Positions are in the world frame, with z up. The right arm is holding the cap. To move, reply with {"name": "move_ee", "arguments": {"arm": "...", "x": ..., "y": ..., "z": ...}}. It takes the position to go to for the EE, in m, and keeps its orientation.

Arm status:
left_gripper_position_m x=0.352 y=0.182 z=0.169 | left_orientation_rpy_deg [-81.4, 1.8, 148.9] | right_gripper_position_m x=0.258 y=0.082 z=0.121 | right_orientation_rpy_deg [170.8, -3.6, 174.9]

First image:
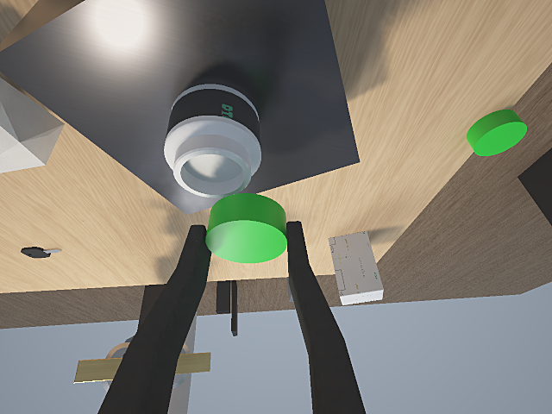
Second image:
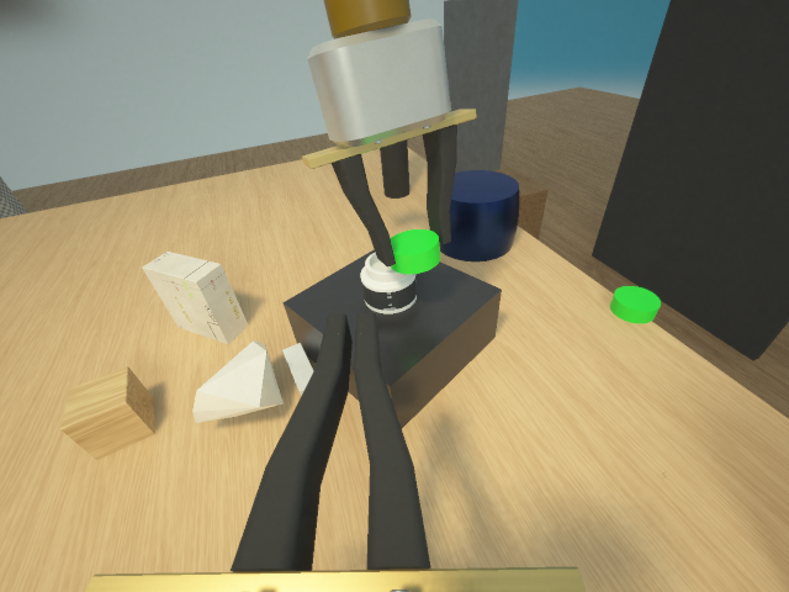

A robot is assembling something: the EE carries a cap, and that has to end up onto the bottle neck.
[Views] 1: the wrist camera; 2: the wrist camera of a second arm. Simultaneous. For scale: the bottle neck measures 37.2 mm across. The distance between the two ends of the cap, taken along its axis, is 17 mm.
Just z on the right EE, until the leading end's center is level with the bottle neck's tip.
{"name": "move_ee", "arguments": {"arm": "right", "x": 0.258, "y": 0.082, "z": 0.111}}
